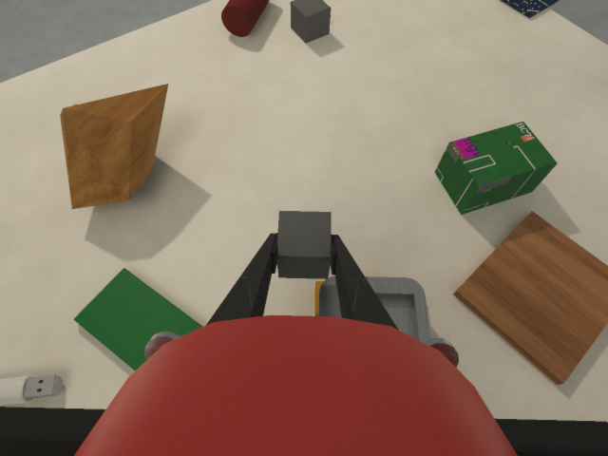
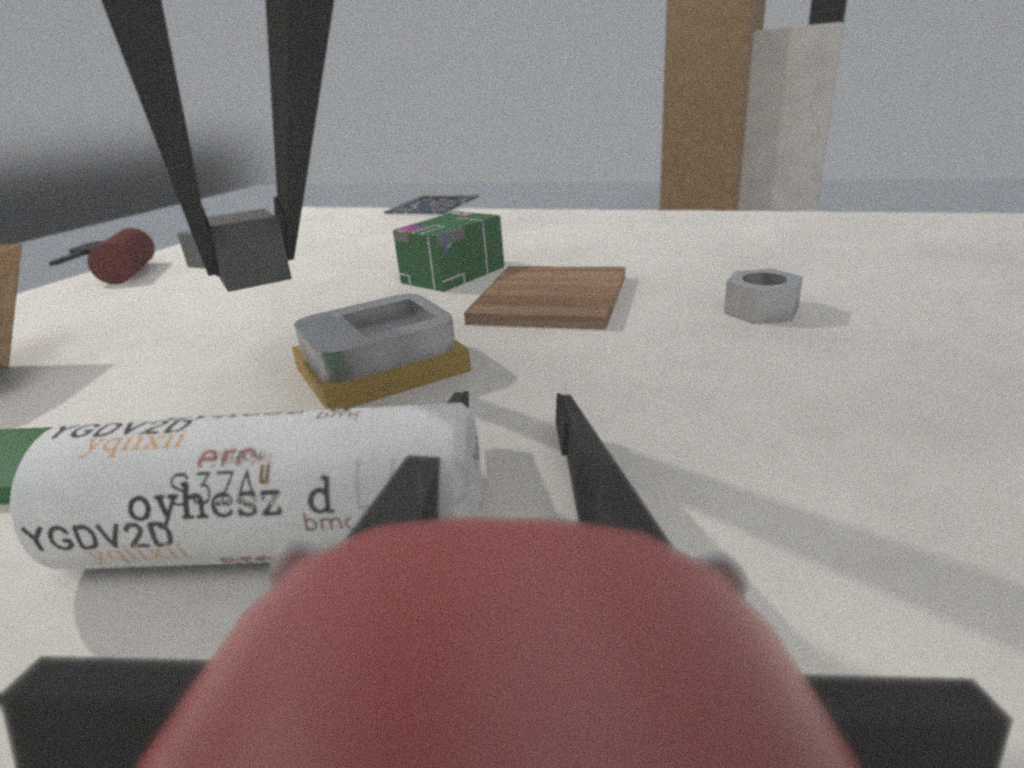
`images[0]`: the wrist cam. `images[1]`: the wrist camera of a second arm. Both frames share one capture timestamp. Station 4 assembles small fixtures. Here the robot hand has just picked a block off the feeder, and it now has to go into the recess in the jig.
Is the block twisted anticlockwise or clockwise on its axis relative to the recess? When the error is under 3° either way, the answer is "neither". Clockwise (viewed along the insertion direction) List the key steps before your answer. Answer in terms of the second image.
Across its bottom, its midline runs from (225, 285) to (284, 273)
Matched to the recess, that would run from (225, 285) to (284, 273)
So it's rolled about 0°
Final answer: neither
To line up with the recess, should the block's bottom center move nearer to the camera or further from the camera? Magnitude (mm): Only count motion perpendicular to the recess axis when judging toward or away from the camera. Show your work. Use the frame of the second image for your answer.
The second image: bottom at (255, 279), recess at (388, 316)
The first image: bottom at (303, 256), recess at (387, 322)
Let g be the gap along the axis, d the offset away from the second image's camera, and s the offset to the right in the second image
s ≈ -41.3 mm
In the second image it looks 19.0 mm out along the axis: 0.95 g + 0.32 d + 0.03 s = 19.0
In the first image it looks 2.3 mm out along the axis: 0.34 g + 0.86 d + 0.39 s = 2.3
Solving: g = 16.3 mm, d = 15.0 mm
Final answer: nearer, 15.0 mm
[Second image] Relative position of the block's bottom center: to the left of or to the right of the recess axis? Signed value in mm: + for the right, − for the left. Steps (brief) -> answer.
Bottom at (255, 279), recess at (388, 316)
Gap along the axis ≈ 16.3 mm
Pushed straight in, it lands at (266, 323)
Its miss has a component of 120.6 px to the left
Scale that way ≈ 2.92 px/mm
Offset = 120.6 / 2.92 = 41.3 mm
Final answer: -41.3
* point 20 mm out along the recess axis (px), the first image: (396, 307)
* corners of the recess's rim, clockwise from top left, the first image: (355, 292), (414, 294), (420, 353), (358, 352)
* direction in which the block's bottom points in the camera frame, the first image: [-0.01, 0.48, 0.88]
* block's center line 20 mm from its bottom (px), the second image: (239, 220)
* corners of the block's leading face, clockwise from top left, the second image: (221, 278), (278, 267), (290, 279), (229, 292)
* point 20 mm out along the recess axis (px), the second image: (379, 260)
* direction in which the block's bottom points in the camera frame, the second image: [0.07, 0.89, 0.44]
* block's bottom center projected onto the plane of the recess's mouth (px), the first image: (303, 271)
